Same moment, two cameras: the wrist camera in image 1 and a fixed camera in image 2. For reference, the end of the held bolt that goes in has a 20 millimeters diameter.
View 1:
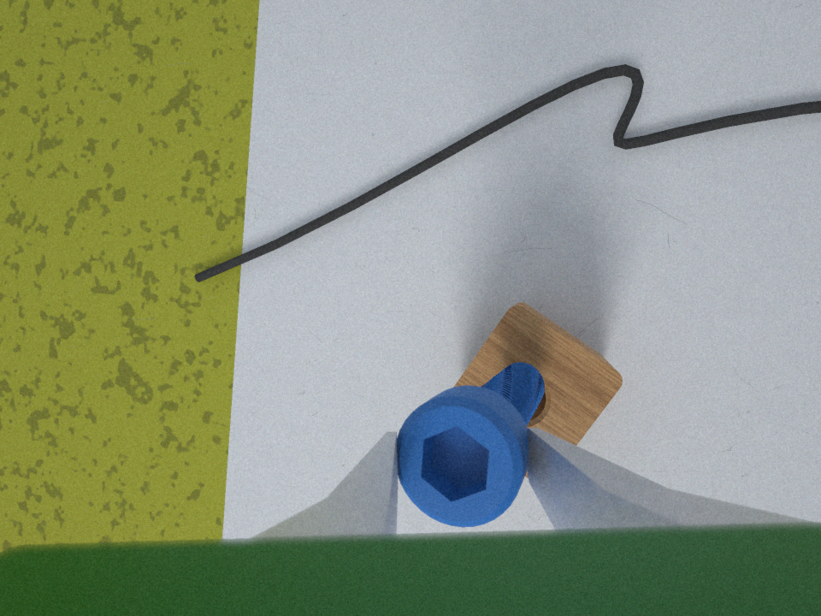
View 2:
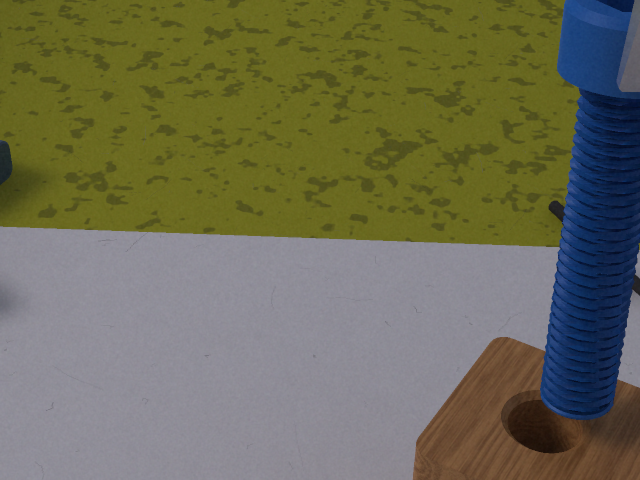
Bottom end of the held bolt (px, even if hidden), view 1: (521, 385)
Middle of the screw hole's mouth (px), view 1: (521, 399)
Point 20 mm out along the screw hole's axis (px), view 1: (520, 408)
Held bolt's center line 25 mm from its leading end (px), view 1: (511, 396)
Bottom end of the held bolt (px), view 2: (576, 399)
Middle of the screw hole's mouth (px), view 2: (545, 420)
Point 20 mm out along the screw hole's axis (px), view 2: (556, 366)
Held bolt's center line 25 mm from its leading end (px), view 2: (587, 322)
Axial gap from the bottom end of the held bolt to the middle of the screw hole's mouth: 8 mm
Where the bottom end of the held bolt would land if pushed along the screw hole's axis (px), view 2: (571, 420)
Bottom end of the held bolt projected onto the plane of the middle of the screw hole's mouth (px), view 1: (521, 382)

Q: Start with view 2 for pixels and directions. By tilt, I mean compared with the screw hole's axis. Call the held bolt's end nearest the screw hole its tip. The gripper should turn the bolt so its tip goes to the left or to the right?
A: So the tip goes to the left.

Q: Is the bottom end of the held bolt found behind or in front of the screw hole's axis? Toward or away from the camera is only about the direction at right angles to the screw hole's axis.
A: Behind

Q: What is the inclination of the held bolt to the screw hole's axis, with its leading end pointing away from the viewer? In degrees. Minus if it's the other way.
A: -6
